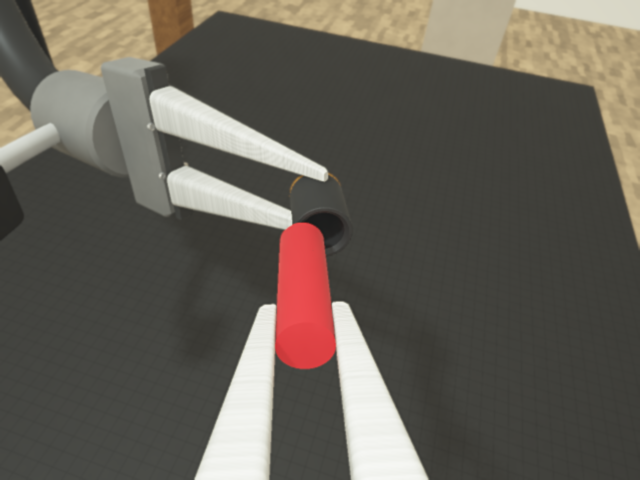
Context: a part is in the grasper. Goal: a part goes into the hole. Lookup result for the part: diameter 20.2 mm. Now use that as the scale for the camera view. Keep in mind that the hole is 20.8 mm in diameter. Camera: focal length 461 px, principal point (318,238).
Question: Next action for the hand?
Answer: Swing the part's back end 5° farther from the camera, pivoting on its tip. Shift the part 10.3 mm right and 0.9 mm closer to the camera. Then push it straight in.

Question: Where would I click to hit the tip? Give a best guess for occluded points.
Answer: (302,242)

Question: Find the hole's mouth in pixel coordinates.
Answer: (323,233)

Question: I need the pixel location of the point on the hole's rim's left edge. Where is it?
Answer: (301,236)

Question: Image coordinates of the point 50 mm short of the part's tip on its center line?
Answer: (304,308)

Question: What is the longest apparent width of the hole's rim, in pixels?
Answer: 44 px

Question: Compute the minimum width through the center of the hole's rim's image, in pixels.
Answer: 36 px

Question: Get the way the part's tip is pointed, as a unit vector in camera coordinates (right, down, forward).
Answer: [-0.05, -0.49, 0.87]

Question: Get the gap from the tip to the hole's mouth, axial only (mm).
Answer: 3.1 mm

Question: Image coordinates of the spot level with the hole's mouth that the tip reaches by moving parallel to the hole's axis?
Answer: (301,238)
